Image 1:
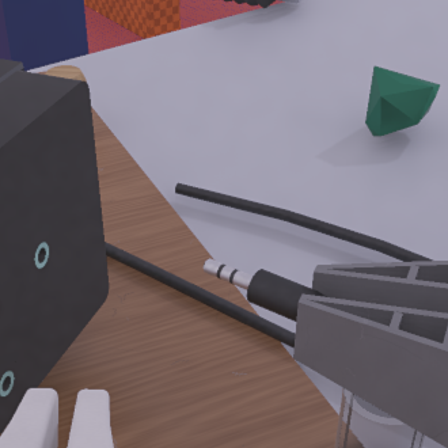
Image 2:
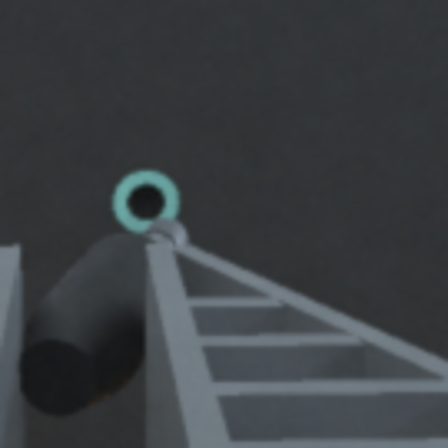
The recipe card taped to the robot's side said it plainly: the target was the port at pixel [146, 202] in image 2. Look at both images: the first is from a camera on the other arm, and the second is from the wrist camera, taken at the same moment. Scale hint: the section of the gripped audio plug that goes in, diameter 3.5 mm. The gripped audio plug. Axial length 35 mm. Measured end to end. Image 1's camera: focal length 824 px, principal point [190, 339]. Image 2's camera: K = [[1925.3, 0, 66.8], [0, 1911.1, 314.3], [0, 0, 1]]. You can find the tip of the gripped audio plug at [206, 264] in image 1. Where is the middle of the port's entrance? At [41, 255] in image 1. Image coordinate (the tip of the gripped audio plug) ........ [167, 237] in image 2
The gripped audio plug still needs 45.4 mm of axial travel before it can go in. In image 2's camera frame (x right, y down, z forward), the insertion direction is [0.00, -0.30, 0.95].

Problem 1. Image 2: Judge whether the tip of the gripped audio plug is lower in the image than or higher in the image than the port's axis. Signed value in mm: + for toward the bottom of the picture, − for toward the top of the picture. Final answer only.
-8.7
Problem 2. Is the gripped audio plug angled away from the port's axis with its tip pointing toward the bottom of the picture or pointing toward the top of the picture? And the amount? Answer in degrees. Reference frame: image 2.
0 deg
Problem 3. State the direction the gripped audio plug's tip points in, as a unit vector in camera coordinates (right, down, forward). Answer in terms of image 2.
[0.25, -0.29, 0.92]
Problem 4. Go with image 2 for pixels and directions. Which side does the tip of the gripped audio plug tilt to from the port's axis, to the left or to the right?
Right
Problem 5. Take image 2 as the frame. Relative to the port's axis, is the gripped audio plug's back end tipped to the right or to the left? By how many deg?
14 deg left
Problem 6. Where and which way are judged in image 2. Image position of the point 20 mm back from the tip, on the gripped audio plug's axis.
[110, 309]
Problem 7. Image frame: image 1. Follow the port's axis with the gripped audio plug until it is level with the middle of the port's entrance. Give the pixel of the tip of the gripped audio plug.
[37, 226]
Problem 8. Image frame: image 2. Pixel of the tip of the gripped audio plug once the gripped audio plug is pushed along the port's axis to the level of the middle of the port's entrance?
[147, 121]
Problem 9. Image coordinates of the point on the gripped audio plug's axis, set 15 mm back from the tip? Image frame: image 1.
[260, 287]
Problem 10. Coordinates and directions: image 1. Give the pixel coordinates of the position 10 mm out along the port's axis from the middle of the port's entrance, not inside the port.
[76, 263]
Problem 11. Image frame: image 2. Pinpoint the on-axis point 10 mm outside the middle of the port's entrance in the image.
[149, 226]
